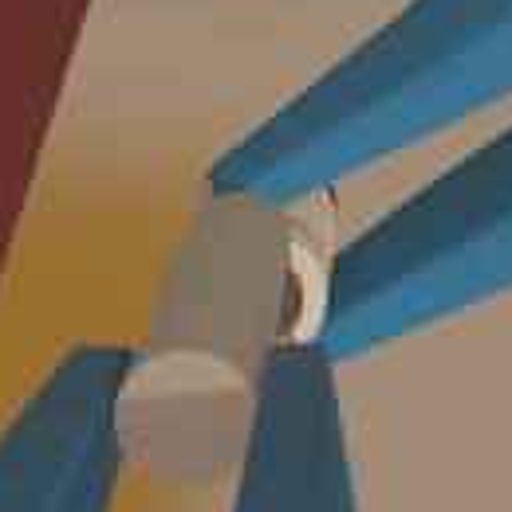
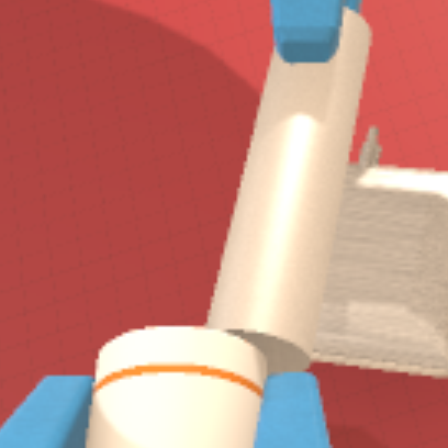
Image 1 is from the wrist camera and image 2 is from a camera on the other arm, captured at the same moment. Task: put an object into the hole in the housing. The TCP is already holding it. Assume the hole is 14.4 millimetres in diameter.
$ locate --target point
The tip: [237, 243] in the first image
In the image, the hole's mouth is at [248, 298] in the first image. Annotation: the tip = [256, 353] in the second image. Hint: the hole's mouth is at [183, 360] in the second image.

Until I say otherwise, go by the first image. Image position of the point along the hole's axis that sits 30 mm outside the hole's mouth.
[217, 438]

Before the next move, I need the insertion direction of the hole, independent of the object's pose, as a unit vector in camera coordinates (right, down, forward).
[0.00, -0.27, 0.96]

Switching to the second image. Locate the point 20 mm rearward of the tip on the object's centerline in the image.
[287, 209]

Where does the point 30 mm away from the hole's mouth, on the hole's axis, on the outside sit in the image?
[203, 150]

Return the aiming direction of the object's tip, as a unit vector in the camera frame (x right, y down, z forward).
[-0.14, 0.80, -0.59]

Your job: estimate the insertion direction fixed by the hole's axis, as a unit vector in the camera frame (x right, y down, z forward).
[0.01, 0.79, -0.61]

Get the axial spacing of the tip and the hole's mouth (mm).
1.2

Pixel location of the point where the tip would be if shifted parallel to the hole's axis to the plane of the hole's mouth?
[255, 362]

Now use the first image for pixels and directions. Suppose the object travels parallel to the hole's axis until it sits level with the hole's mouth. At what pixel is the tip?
[238, 238]

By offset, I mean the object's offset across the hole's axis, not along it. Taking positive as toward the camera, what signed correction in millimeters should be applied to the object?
-8.1 mm

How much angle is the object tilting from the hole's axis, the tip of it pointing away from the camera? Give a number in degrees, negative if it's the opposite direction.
9

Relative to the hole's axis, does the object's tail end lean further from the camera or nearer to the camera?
nearer
